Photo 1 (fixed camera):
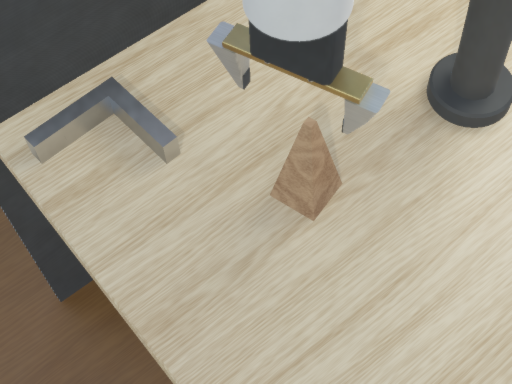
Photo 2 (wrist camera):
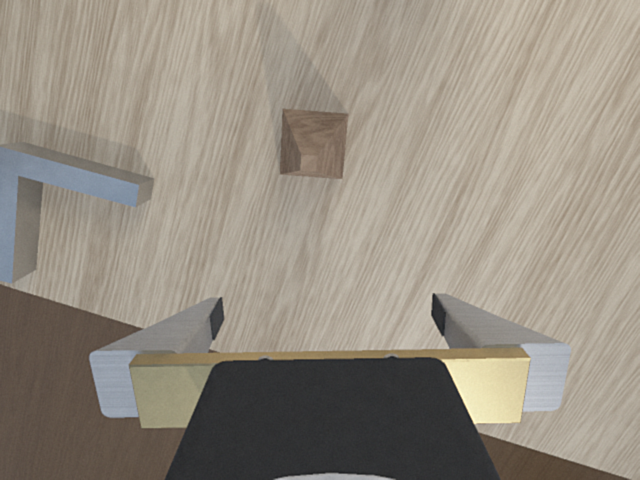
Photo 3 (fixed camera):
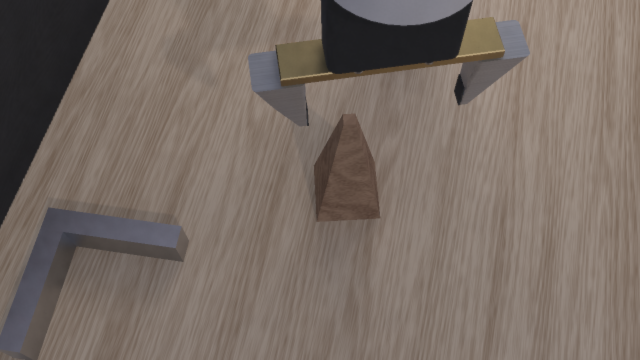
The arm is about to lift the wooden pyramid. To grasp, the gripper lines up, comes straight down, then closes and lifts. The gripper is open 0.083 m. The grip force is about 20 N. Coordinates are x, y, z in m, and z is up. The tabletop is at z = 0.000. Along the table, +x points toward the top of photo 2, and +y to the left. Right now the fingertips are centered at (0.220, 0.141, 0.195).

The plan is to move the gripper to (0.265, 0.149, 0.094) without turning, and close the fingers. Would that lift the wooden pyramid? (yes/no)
yes

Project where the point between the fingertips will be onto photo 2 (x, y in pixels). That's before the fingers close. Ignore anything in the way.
(312, 159)

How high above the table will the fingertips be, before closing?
0.094 m
